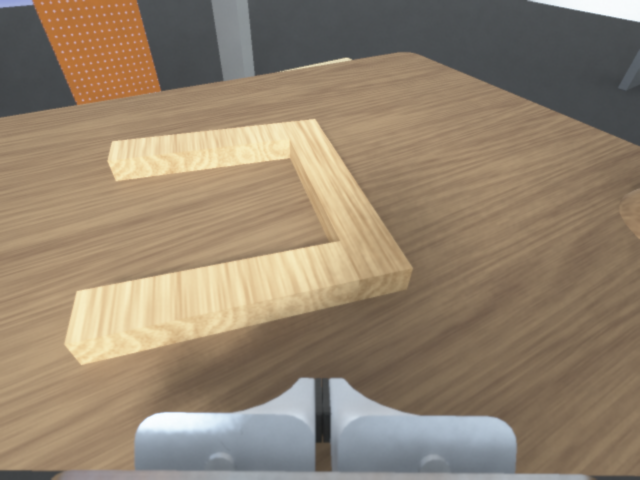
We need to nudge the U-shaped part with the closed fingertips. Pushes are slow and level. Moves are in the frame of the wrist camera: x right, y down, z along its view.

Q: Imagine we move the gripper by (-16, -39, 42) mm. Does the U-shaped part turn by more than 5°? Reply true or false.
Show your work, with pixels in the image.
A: The push goes from (321, 390) to (282, 252).
In the image, it goes mostly up.
The center of mass is at (262, 198).
The push's line passes through the center of mass.
Pushing up, through the center of mass, slides it with almost no turn.
Answer: false
